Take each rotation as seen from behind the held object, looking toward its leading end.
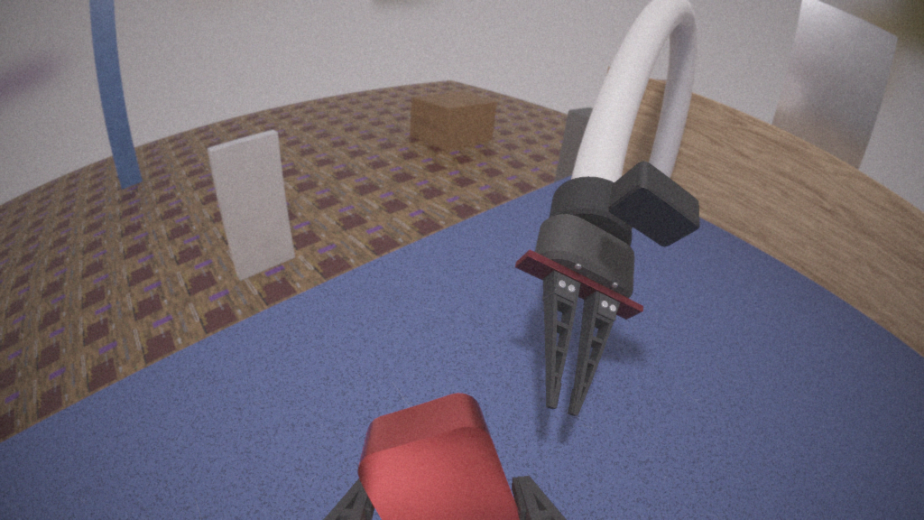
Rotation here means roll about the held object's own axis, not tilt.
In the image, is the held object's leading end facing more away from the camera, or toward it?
Away

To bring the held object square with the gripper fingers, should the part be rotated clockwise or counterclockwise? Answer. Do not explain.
Clockwise

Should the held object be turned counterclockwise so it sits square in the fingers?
No
